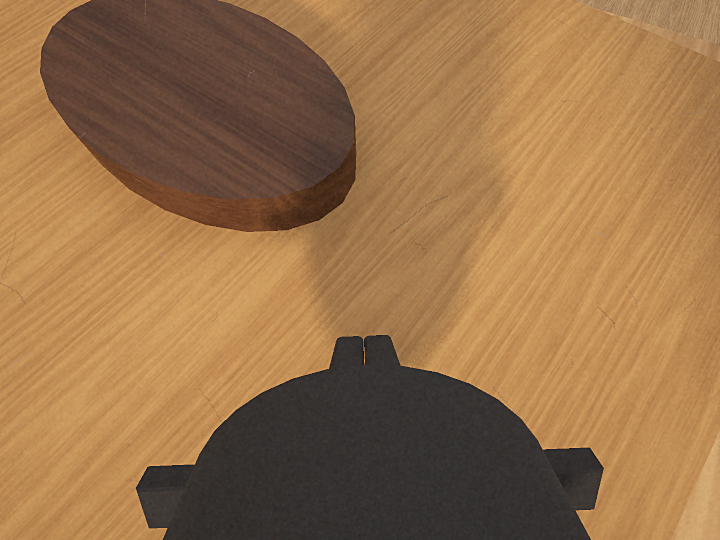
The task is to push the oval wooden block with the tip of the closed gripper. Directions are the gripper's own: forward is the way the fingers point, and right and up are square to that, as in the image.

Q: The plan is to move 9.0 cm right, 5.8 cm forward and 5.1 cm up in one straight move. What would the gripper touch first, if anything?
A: Nothing

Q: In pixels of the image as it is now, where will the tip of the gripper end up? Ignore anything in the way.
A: (593, 141)

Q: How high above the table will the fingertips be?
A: 1.2 cm

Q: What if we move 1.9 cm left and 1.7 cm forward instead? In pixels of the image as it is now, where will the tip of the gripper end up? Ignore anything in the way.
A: (307, 325)
